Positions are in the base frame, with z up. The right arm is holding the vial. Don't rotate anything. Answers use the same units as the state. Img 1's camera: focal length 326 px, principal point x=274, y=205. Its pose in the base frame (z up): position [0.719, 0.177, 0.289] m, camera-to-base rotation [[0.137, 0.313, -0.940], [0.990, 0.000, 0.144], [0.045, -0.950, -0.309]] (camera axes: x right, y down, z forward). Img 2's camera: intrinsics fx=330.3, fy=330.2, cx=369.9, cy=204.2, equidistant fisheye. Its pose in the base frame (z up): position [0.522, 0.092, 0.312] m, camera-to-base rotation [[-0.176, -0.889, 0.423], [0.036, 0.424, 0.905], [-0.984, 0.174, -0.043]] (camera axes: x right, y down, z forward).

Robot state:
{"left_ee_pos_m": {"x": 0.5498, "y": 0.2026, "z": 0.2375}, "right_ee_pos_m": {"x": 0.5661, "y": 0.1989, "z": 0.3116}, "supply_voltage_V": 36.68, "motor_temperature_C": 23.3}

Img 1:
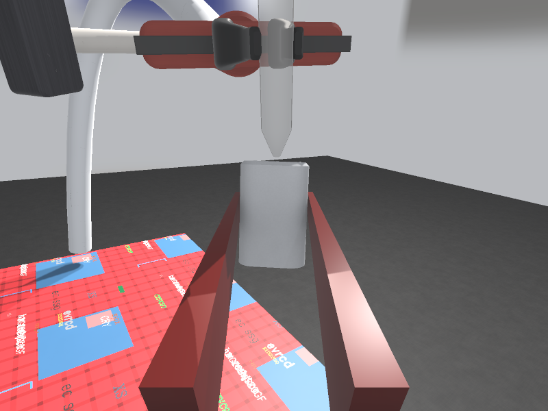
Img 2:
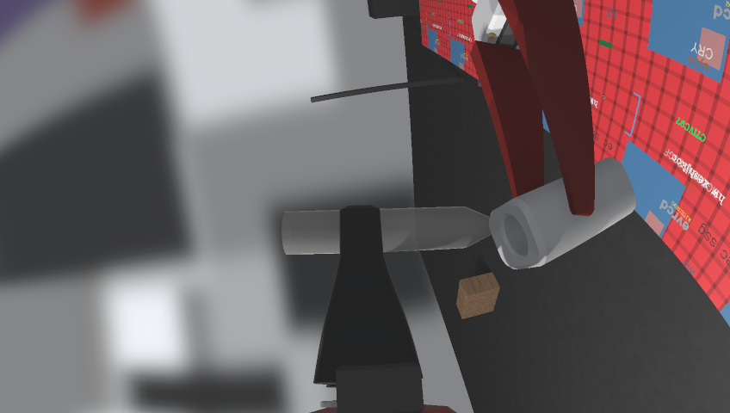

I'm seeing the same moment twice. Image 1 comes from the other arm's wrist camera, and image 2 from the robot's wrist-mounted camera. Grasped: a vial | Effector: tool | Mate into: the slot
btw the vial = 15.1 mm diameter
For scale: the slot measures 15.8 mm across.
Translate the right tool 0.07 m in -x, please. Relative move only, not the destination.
{"x": -0.0700, "y": 0.0000, "z": 0.0000}
